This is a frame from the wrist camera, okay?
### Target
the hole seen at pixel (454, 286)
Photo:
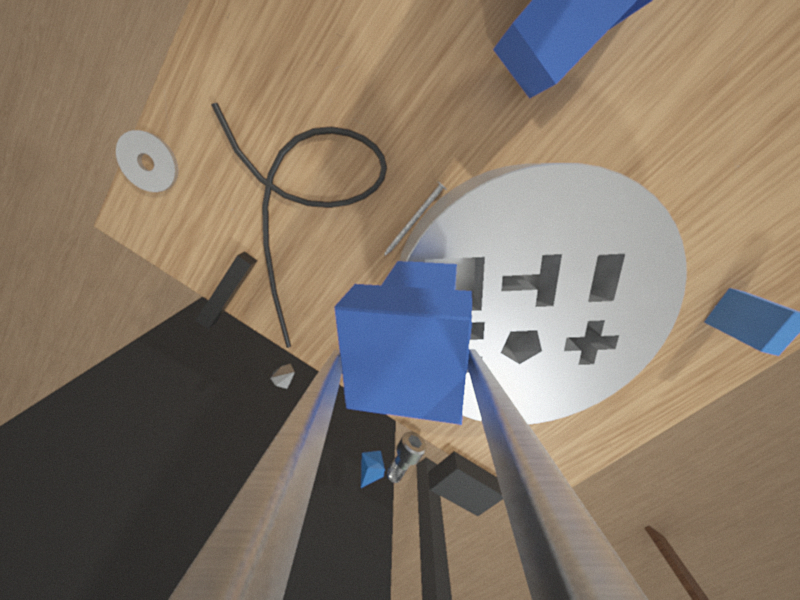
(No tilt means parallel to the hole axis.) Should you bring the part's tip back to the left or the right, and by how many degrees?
The left, 10.8°
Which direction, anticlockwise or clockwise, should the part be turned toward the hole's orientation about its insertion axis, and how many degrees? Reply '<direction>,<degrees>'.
anticlockwise,2.5
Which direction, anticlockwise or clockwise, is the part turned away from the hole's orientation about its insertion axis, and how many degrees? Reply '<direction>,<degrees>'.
clockwise,2.5
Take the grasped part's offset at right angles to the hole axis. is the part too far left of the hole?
yes
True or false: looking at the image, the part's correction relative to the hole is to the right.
True
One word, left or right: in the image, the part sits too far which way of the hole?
left
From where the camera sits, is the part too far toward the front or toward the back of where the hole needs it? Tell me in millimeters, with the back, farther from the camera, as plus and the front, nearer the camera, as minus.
-7.8 mm
